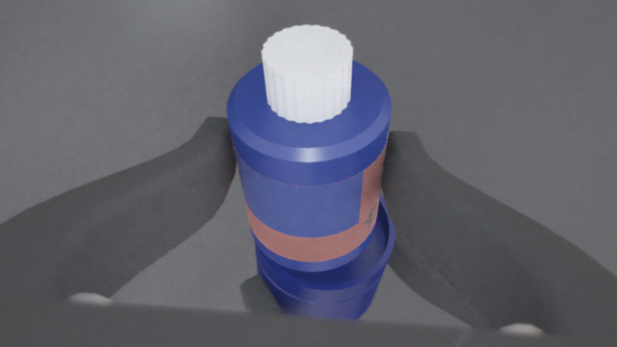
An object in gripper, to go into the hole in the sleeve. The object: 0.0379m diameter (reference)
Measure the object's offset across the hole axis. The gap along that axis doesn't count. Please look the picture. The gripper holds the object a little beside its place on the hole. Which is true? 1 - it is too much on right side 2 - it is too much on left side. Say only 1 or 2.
2

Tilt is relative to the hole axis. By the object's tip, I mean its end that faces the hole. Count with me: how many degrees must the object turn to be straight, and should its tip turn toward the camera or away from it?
3 degrees, away from the camera.

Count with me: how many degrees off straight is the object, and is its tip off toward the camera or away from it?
3 degrees, toward the camera.

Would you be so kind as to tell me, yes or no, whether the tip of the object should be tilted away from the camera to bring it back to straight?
Yes

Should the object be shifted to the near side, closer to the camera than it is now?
No

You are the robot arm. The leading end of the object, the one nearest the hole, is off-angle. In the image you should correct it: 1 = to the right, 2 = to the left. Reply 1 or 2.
2

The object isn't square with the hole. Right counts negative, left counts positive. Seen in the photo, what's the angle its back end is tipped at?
5°

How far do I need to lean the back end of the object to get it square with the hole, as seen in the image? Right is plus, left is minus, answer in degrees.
5°
